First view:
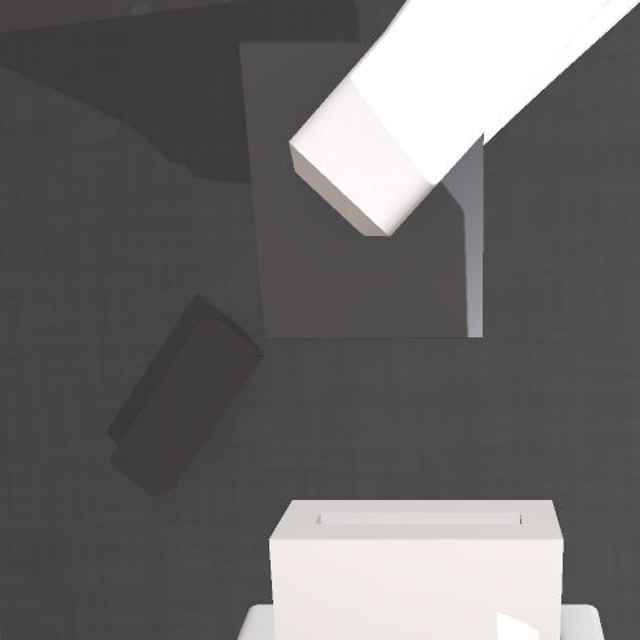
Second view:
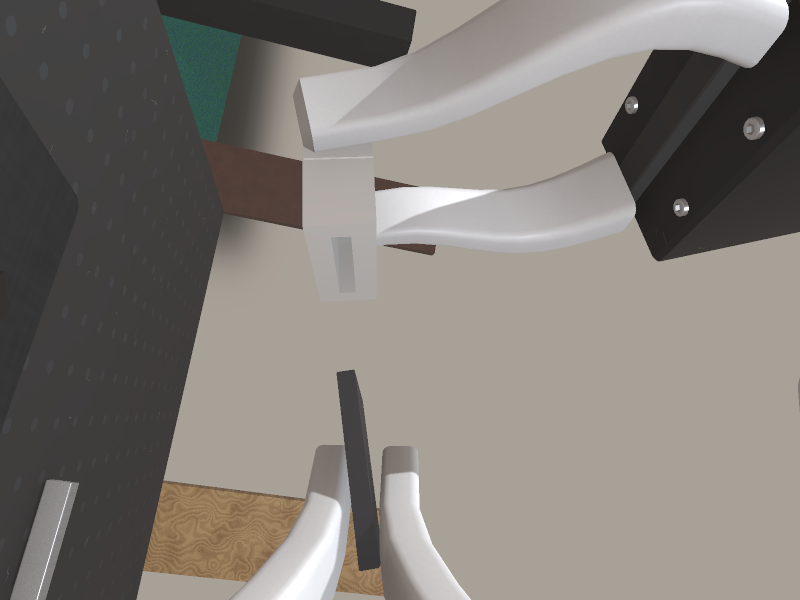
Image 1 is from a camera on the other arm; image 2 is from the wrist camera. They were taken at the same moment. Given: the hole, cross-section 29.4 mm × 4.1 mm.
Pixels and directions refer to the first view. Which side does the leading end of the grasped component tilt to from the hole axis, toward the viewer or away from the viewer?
Away

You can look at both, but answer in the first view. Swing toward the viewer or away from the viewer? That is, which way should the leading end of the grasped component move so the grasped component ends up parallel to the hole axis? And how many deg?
5° toward

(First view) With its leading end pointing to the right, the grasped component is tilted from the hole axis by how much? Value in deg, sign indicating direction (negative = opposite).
1
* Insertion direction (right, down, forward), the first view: [0.00, 0.97, 0.24]
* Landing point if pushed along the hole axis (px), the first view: (380, 519)
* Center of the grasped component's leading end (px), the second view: (350, 387)

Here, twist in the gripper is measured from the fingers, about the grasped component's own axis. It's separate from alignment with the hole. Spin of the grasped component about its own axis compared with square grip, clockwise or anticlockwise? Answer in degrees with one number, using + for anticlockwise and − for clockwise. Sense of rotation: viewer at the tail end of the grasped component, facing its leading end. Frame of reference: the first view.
0
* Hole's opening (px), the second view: (344, 267)
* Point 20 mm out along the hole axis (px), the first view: (417, 383)
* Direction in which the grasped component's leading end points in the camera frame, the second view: [-0.15, -0.92, 0.37]
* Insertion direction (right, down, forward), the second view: [-0.06, -0.92, 0.38]
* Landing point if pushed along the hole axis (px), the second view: (347, 277)
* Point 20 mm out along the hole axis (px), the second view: (347, 351)
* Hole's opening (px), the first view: (419, 518)
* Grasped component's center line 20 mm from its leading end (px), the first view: (369, 183)
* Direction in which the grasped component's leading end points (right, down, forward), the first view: [0.00, 0.94, 0.33]
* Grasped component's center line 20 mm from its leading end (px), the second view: (362, 480)
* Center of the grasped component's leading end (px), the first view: (375, 336)

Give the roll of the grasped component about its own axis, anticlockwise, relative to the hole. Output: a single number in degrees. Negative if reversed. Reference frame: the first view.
2
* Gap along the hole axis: 26.7 mm

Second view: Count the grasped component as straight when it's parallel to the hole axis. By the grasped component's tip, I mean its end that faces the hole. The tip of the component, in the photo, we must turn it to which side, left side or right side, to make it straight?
right

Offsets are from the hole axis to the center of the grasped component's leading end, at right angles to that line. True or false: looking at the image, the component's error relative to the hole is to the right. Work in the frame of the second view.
True
